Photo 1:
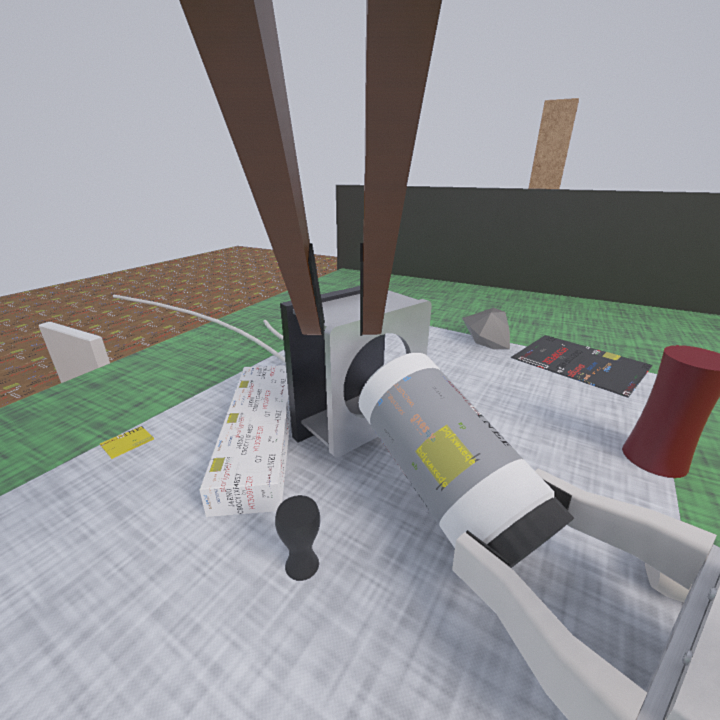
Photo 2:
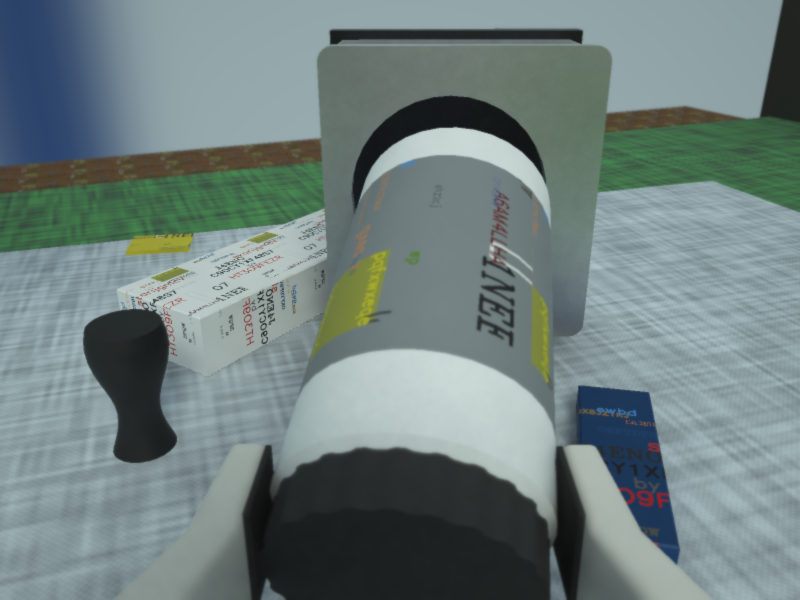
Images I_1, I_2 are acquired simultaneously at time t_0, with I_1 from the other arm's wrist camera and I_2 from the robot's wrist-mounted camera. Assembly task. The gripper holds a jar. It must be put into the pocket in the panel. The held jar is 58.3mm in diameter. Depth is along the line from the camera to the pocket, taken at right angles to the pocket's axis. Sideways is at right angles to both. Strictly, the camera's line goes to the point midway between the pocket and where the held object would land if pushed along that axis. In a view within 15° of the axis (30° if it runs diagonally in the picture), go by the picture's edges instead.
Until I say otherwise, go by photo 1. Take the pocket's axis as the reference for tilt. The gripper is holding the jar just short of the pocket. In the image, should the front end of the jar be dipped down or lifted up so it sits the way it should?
down
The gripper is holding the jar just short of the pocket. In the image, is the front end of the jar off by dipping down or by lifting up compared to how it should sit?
up
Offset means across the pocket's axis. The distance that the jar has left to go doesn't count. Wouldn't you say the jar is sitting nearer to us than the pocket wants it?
No
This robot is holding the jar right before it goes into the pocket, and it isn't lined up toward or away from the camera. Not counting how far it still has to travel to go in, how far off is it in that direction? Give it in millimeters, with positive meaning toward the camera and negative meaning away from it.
-1.1 mm
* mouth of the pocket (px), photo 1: (379, 377)
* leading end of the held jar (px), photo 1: (394, 383)
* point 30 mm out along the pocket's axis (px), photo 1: (410, 394)
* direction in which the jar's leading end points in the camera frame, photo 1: [-0.50, -0.65, 0.58]
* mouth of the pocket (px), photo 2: (448, 195)
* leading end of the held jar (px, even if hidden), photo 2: (455, 207)
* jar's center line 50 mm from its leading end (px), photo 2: (439, 319)
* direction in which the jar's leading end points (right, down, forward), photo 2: [0.13, -0.68, 0.72]
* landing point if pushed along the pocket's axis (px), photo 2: (453, 195)
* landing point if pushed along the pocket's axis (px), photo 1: (381, 376)
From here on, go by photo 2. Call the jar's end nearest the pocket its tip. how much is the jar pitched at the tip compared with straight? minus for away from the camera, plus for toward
+17°
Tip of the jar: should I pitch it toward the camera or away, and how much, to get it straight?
Away, 17°
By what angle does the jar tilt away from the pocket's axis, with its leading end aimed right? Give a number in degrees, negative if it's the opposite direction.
10
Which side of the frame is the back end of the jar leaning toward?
Left
